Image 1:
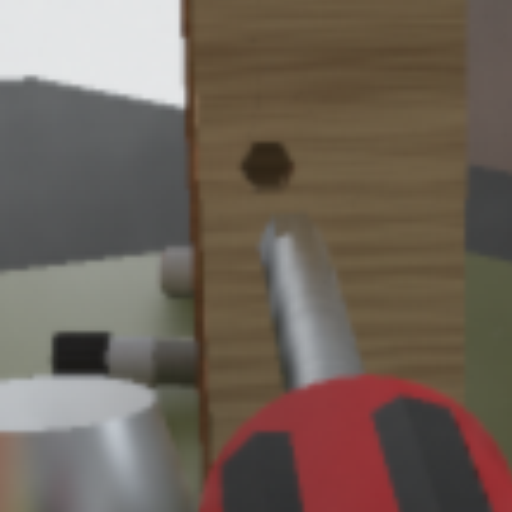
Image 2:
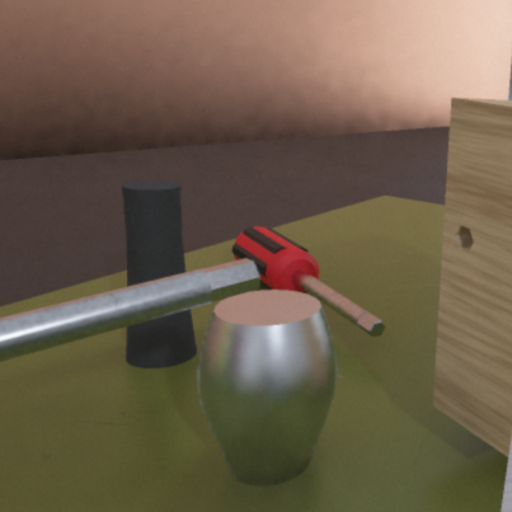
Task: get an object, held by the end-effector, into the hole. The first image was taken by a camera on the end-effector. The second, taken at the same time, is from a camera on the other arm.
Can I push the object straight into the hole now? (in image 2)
No. Tilt the object's back end 6.3 degrees toward the top of the picture and 2.1 degrees toward the viewer, pivoting on its tip. Twist it 5.2 degrees clockwise, as seen from its back end. Shift the object 0.7 mm toward the top of the picture. Then push it straight in.
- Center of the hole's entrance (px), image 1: (267, 168)
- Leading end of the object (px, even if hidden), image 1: (291, 240)
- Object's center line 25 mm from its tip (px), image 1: (308, 312)
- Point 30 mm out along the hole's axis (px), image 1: (279, 198)
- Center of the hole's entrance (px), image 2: (464, 238)
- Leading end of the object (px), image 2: (254, 273)
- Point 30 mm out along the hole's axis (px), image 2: (368, 253)
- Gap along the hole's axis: 57.5 mm
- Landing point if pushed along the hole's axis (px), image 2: (463, 241)
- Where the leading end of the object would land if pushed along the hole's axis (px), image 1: (266, 173)
